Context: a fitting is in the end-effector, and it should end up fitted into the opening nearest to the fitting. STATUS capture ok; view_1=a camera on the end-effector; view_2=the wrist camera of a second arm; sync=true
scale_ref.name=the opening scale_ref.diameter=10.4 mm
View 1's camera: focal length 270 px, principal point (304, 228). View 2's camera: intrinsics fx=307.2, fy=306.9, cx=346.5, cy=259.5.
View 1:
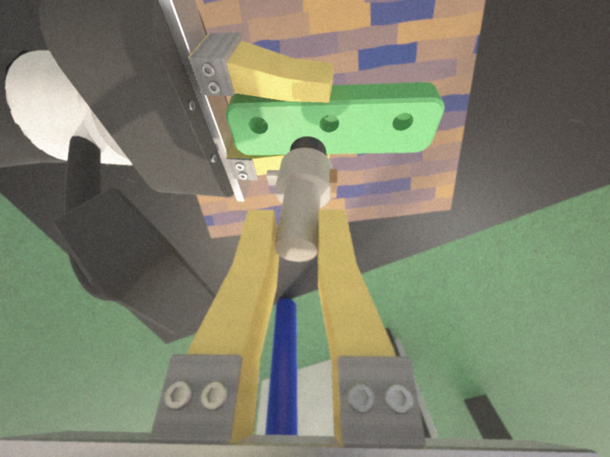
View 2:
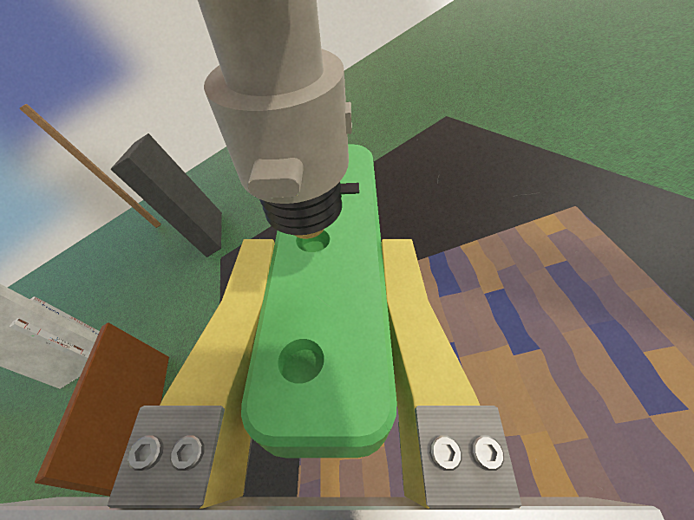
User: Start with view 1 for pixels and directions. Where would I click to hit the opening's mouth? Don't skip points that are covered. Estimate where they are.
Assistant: (329, 123)

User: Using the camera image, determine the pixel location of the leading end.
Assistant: (309, 144)

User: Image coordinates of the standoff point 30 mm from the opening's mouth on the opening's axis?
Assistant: (330, 162)

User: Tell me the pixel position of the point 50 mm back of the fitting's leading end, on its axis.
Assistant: (299, 222)

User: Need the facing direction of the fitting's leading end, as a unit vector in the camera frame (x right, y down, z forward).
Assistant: [0.08, -0.79, 0.61]

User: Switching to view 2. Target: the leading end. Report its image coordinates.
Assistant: (307, 225)

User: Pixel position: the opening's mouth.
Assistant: (313, 239)

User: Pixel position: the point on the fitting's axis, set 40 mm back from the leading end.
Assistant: (265, 28)

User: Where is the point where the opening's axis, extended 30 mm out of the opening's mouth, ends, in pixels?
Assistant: (301, 149)

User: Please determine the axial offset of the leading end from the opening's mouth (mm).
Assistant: 16 mm

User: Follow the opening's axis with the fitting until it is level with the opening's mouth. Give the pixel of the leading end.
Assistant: (313, 265)

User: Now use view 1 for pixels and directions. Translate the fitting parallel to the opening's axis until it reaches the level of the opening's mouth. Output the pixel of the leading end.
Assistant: (309, 125)

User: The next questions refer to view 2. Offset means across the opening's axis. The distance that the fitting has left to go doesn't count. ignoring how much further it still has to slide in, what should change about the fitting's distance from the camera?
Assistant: make it farther

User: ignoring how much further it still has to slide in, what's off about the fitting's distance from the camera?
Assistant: it's too close

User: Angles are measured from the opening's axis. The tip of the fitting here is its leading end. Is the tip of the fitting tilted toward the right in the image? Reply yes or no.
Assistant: yes

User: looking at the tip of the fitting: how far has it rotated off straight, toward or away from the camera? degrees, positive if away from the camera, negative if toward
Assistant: +2°

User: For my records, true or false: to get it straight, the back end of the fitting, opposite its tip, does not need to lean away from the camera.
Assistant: False
